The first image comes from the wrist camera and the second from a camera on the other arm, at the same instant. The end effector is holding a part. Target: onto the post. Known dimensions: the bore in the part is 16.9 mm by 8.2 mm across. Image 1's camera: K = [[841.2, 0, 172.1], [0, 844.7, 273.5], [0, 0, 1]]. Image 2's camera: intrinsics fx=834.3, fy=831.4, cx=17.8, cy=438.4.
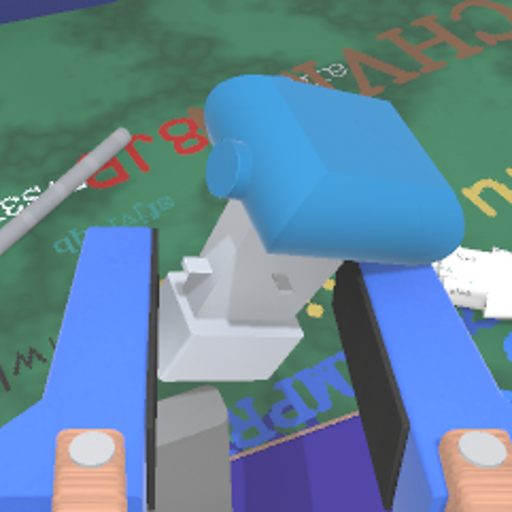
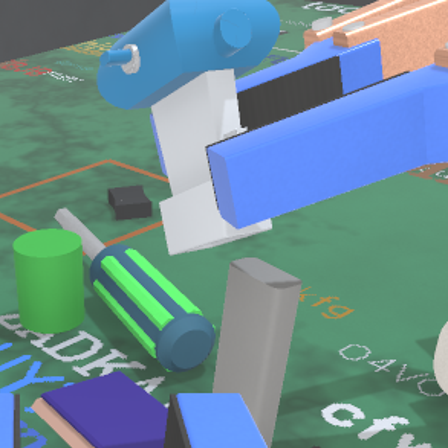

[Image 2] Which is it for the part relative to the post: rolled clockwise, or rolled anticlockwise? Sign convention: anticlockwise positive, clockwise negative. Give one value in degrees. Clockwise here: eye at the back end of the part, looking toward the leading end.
-1.3

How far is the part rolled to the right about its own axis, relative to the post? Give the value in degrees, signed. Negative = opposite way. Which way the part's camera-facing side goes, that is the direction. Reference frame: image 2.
-1.3

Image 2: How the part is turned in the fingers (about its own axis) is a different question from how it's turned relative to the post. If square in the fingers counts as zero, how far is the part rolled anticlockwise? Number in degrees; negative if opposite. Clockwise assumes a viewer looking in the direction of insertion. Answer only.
+19.4

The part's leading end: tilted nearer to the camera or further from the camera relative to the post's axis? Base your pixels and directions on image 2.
Nearer

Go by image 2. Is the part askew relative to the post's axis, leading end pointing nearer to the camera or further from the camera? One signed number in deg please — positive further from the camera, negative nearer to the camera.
-23.9

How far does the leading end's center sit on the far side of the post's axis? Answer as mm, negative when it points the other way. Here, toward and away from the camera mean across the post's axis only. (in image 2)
+0.9

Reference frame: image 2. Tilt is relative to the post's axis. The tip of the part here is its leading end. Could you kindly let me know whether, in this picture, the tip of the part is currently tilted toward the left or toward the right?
The tip is tilted toward the right.
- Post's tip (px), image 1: (175, 417)
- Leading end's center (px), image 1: (203, 350)
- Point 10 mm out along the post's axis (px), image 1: (170, 385)
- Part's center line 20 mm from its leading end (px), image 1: (263, 268)
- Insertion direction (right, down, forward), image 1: [0.07, 0.62, 0.78]
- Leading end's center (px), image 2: (218, 242)
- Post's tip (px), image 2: (265, 272)
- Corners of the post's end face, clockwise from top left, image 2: (225, 262), (253, 255), (306, 282), (278, 290)
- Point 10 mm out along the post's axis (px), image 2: (272, 226)
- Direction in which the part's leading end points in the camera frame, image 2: [0.21, 0.97, 0.12]
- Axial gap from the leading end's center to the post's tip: 5.3 mm
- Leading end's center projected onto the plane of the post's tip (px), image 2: (215, 266)
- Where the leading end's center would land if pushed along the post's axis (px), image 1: (205, 368)
